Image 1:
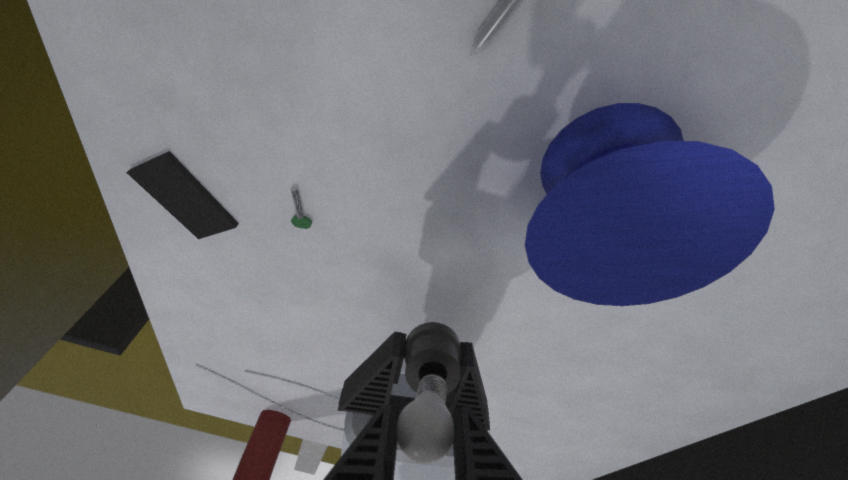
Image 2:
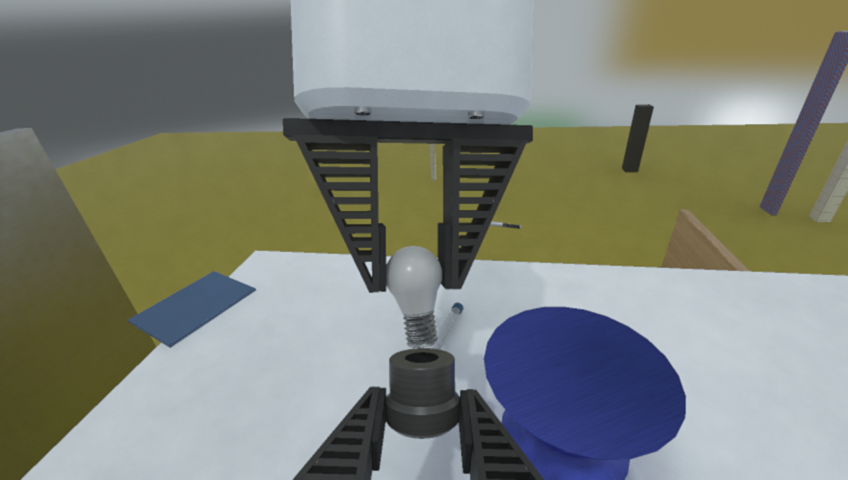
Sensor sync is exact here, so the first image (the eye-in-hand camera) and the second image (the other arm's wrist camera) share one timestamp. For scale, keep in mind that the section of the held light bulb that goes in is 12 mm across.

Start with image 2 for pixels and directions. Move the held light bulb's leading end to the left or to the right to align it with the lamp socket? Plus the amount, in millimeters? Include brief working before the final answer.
Leading end at (422, 342), lamp socket at (421, 357)
Gap along the axis ≈ 5.9 mm
Pushed straight in, it lands at (422, 358)
Its miss has a component of 1.0 px to the right
Scale that way ≈ 2.71 px/mm
Offset = 1.0 / 2.71 = 0.4 mm
Final answer: left, 0.4 mm

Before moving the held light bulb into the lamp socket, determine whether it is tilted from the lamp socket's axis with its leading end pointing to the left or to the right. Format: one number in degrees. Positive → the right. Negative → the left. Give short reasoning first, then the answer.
Leading end at (422, 342)
30 mm back along its center line: (411, 261)
If it were straight, that would be at (421, 260)
The difference has a component of 9.4 px to the left
At about 2.74 px/mm, that's 9.4 / 2.74 = 3.4 mm
Its back end leans asin(3.4 / 30) = 7° that way, so its leading end points to the right
Final answer: +7

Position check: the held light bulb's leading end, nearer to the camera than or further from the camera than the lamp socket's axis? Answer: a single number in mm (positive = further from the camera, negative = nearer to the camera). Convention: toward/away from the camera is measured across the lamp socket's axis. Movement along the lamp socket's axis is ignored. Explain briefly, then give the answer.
Image 2: leading end at (422, 342), lamp socket at (421, 357)
Image 1: leading end at (433, 386), lamp socket at (432, 374)
Let g be the gap along the axis, d the offset away from image 2's camera, and s the offset to the right in image 2
s ≈ 0.4 mm
In image 2 it looks 5.1 mm out along the axis: 0.95 g + 0.3 d = 5.1
In image 1 it looks 4.8 mm out along the axis: 0.56 g - 0.81 d + 0.15 s = 4.8
Solving: g = 5.9 mm, d = -1.8 mm
Final answer: -1.8
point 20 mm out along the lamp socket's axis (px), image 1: (433, 405)
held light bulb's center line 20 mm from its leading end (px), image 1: (427, 419)
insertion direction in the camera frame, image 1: [0.02, -0.25, 0.97]
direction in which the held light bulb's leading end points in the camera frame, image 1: [0.13, -0.25, 0.96]
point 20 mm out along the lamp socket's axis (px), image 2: (420, 303)
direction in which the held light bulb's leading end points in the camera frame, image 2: [0.13, 0.99, 0.03]
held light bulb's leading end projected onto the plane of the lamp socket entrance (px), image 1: (433, 377)

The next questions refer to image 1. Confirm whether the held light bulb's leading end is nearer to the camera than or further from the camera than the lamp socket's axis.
further

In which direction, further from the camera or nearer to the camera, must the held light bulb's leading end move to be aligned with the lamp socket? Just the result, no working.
nearer

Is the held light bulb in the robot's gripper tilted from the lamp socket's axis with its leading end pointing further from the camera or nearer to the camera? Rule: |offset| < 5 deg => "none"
none
